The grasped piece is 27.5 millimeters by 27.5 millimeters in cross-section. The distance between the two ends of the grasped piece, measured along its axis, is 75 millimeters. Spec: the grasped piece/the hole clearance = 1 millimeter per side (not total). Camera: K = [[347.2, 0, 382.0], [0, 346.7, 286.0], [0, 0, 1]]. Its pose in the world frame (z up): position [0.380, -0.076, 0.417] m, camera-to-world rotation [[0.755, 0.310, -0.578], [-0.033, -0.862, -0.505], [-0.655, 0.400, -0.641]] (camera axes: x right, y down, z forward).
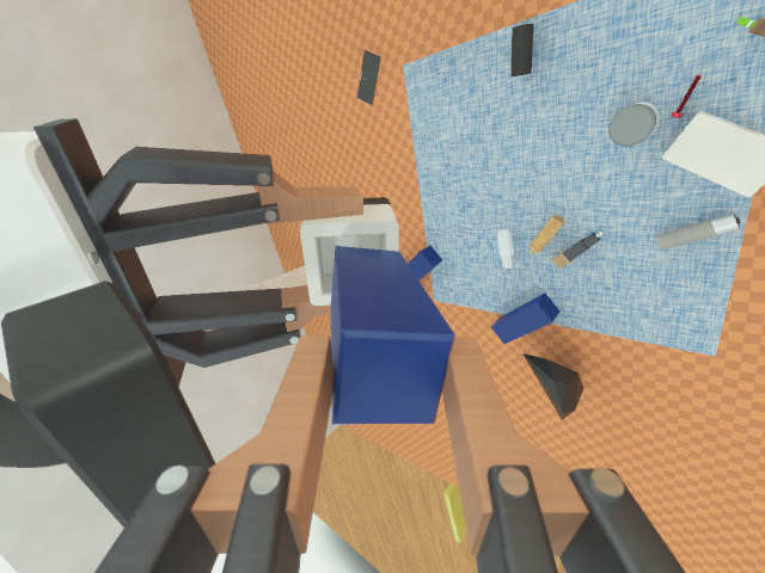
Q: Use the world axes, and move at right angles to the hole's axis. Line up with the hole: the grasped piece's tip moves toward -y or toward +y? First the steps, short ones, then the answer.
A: Move to the right ≈ -4.7 mm, along [0.68, 0.03, -0.74]
Move further from the camera ≈ -2.0 mm, along [-0.02, -1.00, -0.06]
y: -4.7 × 0.03 + -2.0 × -1.0 = 1.9 mm
Answer: +y
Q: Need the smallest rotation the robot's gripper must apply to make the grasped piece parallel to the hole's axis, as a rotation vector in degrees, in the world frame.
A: [8, -2, -8]
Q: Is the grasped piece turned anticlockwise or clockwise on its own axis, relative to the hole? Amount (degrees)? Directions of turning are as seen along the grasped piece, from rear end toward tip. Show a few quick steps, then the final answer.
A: Across its tip, its midline runs from (335, 275) to (391, 279)
Matched to the hole, that would run from (335, 279) to (392, 275)
So it's rolled about 9° clockwise
Answer: clockwise, 9°
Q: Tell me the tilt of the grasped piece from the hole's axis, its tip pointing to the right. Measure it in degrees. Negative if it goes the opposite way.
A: -2
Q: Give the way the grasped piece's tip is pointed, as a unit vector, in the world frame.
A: [-0.75, -0.14, -0.64]
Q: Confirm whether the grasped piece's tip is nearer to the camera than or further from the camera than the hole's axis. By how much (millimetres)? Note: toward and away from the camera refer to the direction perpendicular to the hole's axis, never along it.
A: further, 2.0 mm
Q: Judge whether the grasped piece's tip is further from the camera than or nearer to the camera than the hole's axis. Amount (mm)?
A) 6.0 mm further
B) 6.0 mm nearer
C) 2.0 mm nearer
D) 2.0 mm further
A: D
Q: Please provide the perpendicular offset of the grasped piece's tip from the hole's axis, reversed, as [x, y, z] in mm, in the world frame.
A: [-3.1, 1.8, 3.6]
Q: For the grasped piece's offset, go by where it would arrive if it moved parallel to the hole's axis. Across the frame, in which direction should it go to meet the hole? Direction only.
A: left
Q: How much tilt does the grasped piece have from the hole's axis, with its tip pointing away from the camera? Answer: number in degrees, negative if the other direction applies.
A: 11
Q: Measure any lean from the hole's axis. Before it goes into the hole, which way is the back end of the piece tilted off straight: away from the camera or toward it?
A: The back end is tilted 11° toward the camera.
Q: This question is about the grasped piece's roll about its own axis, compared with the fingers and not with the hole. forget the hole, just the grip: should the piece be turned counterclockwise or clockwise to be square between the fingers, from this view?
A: counterclockwise
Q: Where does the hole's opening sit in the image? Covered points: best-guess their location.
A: (352, 265)
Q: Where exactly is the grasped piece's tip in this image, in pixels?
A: (364, 277)
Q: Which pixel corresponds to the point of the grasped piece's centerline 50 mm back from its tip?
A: (379, 333)
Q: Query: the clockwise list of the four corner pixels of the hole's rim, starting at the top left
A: (316, 238), (384, 234), (384, 290), (322, 294)
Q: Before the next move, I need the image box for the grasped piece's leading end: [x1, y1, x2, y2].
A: [333, 247, 395, 304]
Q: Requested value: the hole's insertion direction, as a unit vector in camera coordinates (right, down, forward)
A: [-0.12, -0.55, 0.83]
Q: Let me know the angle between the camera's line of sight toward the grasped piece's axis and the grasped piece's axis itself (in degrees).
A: 21°
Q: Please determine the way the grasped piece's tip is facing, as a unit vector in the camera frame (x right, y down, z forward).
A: [-0.14, -0.37, 0.92]
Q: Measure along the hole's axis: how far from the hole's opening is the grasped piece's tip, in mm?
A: 8.1 mm
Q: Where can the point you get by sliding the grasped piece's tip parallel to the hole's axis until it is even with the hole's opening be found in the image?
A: (362, 268)
